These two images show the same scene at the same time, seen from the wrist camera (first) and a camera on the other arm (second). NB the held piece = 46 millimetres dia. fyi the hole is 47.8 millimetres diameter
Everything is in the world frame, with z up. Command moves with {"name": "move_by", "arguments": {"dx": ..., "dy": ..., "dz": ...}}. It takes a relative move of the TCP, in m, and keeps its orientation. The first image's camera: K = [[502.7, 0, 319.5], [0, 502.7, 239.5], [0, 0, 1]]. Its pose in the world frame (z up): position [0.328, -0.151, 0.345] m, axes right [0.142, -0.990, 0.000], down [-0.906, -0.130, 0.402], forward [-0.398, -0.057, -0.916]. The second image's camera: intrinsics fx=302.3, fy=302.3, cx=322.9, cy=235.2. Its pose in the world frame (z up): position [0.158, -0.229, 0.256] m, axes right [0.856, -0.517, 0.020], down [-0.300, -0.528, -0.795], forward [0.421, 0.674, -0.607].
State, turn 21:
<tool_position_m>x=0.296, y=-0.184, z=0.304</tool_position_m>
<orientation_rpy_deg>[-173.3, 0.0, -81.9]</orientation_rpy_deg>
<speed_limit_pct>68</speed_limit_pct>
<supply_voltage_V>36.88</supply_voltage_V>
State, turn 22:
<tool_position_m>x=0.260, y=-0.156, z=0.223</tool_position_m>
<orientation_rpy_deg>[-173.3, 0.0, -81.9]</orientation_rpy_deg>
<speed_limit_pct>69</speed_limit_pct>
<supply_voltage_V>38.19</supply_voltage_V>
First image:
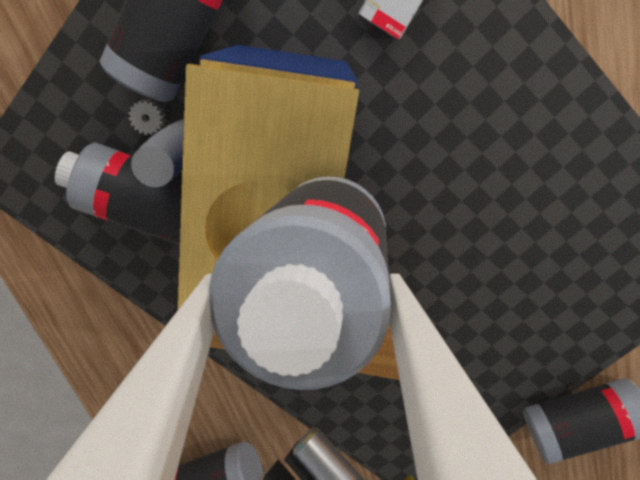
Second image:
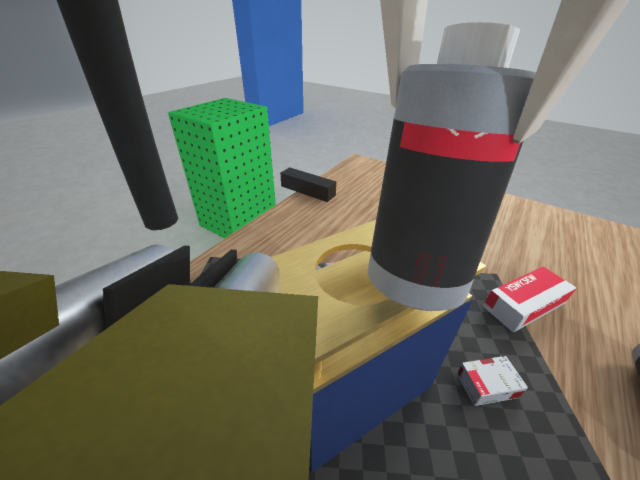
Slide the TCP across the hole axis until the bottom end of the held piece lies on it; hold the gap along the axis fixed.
{"name": "move_by", "arguments": {"dx": -0.010, "dy": 0.030, "dz": 0.000}}
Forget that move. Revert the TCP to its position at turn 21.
{"name": "move_by", "arguments": {"dx": 0.036, "dy": -0.028, "dz": 0.081}}
